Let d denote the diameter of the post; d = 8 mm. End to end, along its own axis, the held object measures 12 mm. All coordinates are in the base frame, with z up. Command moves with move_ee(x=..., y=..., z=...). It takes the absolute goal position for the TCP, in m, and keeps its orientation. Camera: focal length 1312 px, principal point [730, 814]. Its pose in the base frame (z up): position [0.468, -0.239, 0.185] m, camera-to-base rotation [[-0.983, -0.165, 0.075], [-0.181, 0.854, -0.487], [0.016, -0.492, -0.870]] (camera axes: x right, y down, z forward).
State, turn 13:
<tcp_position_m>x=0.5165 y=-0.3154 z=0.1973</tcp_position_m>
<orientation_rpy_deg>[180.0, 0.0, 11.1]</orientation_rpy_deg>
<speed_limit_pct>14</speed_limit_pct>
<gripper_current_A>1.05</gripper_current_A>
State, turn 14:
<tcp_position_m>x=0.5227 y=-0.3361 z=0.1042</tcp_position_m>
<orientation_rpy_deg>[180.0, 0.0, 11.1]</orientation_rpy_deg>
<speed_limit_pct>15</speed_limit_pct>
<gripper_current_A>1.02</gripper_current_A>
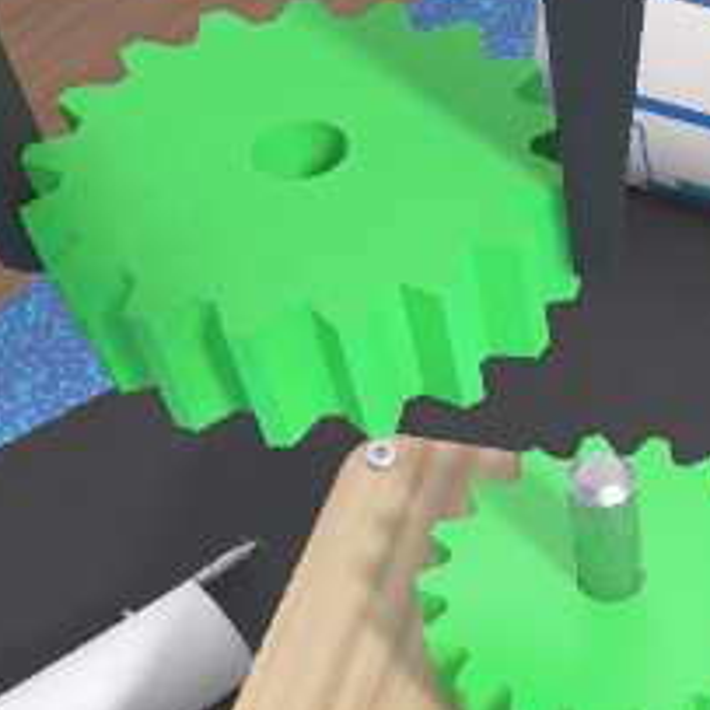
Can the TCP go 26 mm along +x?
move_ee(x=0.5487, y=-0.3361, z=0.1042)
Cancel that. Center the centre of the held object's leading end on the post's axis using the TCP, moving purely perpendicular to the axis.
move_ee(x=0.4988, y=-0.3380, z=0.1042)
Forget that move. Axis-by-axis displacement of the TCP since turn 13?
x=0.0062 y=-0.0207 z=-0.0931
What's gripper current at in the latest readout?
1.02 A
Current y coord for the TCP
-0.3361
